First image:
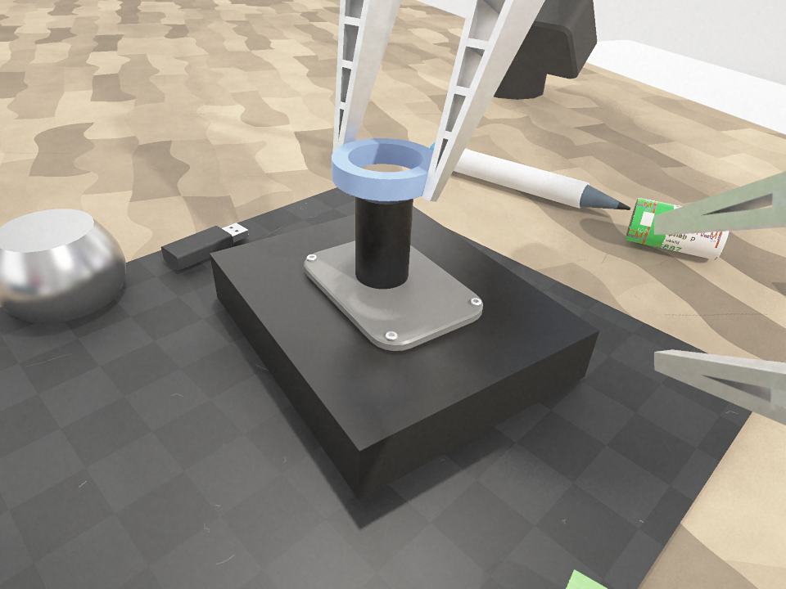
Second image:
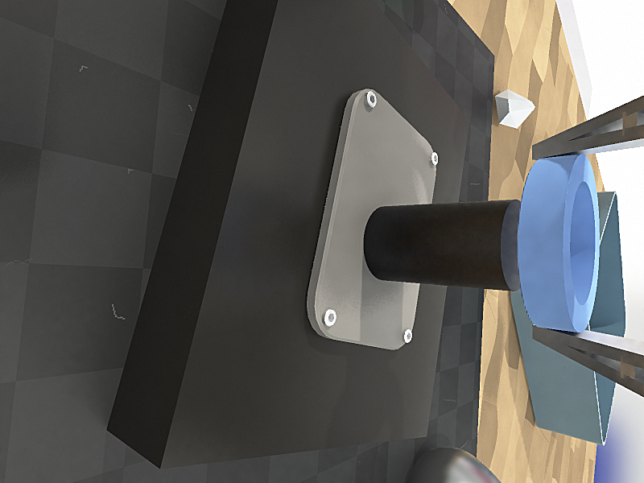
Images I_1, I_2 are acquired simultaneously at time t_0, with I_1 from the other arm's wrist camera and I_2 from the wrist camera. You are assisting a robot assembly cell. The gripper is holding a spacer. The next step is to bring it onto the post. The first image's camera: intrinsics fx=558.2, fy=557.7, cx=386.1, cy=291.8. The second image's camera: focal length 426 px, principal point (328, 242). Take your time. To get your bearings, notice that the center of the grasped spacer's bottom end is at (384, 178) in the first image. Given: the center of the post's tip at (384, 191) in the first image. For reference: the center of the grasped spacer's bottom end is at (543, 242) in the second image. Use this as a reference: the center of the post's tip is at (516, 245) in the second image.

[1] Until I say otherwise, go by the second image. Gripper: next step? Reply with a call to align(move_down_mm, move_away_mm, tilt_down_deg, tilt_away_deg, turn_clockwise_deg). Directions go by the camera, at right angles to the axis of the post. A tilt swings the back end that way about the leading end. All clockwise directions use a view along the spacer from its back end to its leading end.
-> align(0.7, -1.0, 0, 0, 0)
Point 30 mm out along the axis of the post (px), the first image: (387, 116)
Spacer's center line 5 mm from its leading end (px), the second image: (566, 243)
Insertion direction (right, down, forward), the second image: [-0.75, -0.01, 0.66]
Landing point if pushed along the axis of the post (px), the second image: (517, 242)
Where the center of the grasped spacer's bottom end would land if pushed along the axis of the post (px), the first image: (384, 192)
